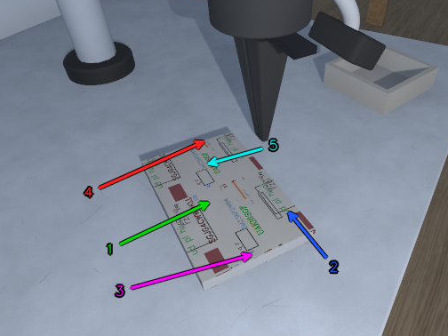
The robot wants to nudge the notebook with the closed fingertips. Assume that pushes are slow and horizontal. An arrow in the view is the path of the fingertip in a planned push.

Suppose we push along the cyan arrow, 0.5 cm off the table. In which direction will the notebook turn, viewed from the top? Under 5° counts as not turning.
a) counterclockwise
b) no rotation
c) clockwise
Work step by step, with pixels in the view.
The push goes from [261, 148] to [209, 163].
In the view, it goes mostly left.
The center of mass is at [220, 197].
The push's line passes above the center of mass.
Pushing left, above the center of mass, turns it counterclockwise.
Answer: a
